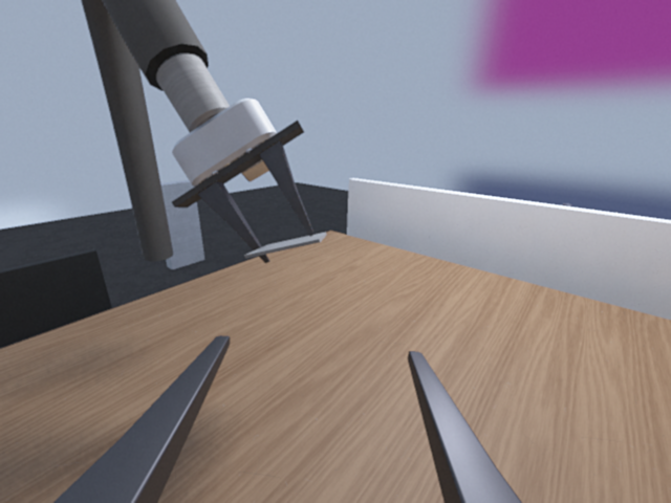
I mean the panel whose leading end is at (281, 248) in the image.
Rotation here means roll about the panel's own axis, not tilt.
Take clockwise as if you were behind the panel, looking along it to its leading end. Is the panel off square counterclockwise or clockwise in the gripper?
counterclockwise
